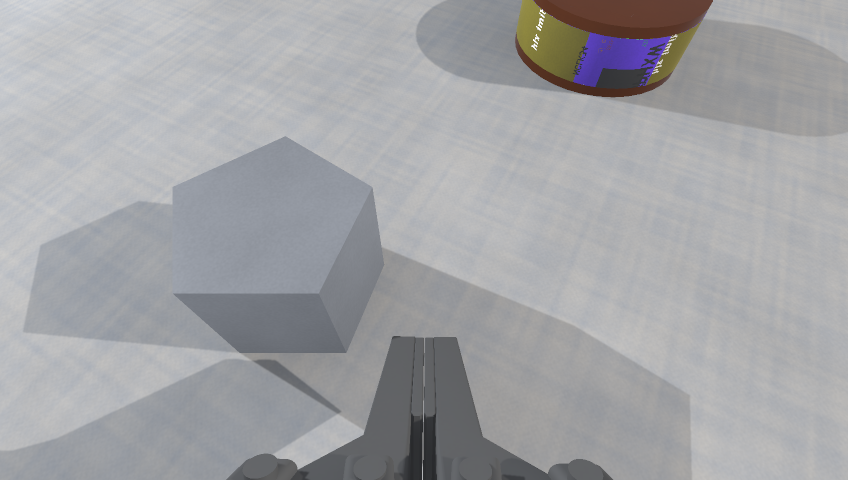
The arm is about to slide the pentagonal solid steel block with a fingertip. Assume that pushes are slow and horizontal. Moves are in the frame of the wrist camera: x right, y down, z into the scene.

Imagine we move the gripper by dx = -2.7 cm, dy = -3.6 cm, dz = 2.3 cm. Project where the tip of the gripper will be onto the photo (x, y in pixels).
[335, 230]

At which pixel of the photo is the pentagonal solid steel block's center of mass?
[287, 255]

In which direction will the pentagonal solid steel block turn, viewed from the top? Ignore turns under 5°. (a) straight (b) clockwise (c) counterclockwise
c

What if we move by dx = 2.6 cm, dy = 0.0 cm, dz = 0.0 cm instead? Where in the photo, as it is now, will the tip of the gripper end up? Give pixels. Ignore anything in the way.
[527, 372]

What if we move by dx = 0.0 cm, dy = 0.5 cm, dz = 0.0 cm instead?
[424, 393]

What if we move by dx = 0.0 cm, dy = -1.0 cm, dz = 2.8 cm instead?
[424, 314]
